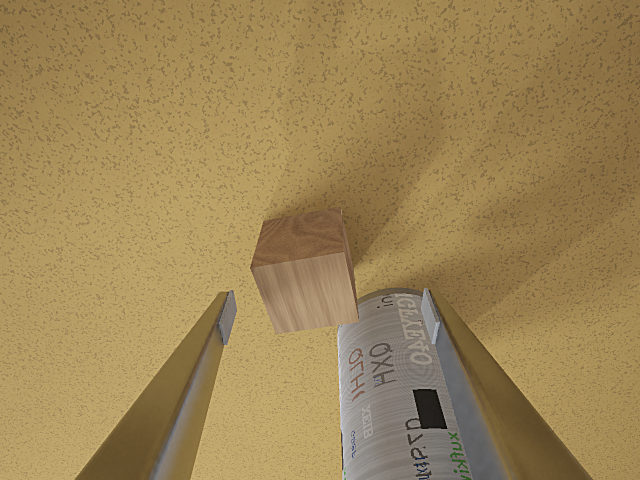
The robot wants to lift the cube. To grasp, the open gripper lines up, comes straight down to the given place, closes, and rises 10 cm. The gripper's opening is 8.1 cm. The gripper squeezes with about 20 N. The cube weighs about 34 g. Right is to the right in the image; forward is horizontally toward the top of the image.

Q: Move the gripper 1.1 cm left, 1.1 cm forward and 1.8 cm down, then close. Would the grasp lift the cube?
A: Yes.
